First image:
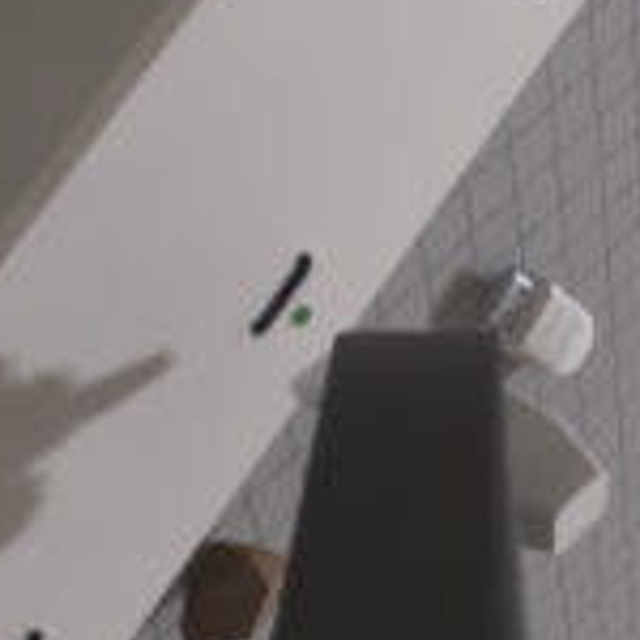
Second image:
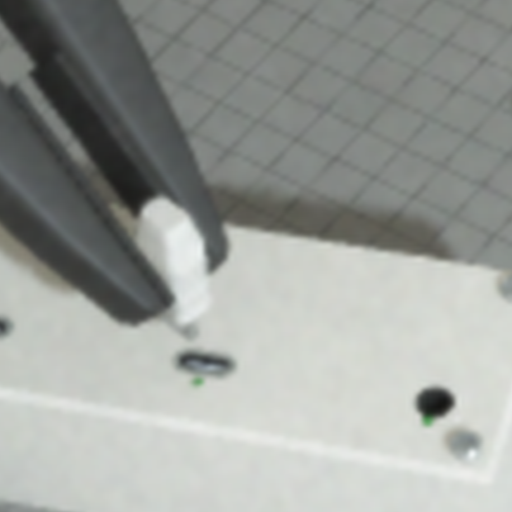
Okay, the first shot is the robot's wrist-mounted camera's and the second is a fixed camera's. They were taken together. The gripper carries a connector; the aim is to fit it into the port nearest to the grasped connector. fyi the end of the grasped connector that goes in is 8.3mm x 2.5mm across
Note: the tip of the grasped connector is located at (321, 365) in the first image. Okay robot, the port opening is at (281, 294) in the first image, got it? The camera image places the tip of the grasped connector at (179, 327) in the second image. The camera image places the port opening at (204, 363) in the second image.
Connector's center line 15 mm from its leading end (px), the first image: (453, 440)
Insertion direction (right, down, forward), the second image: [0.06, 0.58, 0.81]
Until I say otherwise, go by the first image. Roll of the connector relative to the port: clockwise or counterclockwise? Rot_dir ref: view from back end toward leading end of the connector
Clockwise
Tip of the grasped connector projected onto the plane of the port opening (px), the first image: (255, 326)
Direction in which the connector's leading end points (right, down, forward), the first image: [-0.78, -0.42, 0.47]
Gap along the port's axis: 8.2 mm
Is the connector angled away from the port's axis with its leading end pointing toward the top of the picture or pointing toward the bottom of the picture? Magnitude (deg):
1° down
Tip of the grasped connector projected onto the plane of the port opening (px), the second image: (184, 358)
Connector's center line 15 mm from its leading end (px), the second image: (171, 268)
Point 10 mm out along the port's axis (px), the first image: (362, 341)
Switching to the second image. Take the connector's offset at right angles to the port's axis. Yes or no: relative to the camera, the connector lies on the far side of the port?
Yes
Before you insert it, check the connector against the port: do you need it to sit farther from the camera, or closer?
Closer
